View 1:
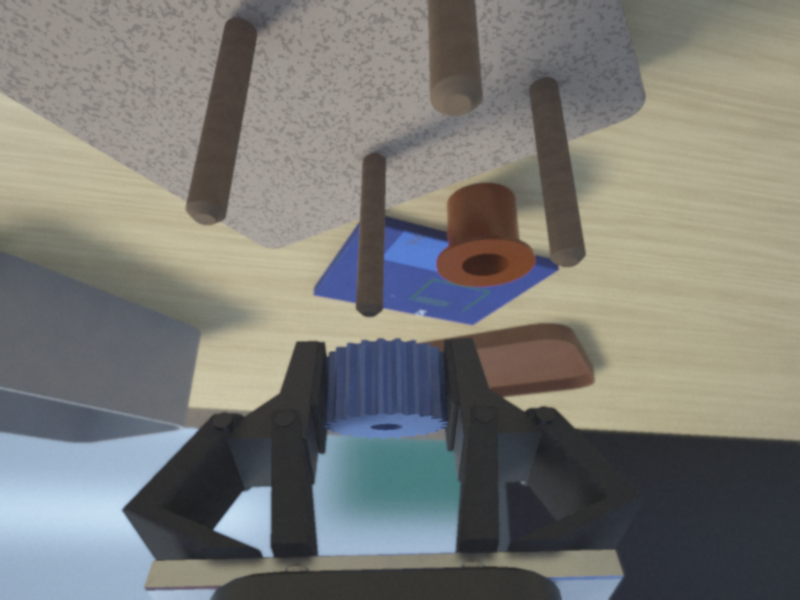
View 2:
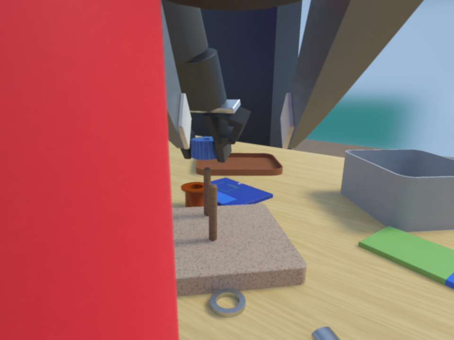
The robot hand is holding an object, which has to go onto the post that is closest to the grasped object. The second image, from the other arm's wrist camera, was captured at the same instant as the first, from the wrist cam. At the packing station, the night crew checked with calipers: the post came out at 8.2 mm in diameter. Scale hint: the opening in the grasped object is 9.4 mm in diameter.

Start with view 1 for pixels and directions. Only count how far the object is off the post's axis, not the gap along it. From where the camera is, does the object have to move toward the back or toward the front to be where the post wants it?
front
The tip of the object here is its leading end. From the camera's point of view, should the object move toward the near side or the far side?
Toward the near side.
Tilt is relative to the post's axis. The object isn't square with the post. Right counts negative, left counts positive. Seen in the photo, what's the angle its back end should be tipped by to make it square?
1.6°
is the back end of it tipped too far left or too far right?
right
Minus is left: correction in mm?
-5.3 mm
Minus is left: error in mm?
5.3 mm
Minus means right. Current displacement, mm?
-5.3 mm
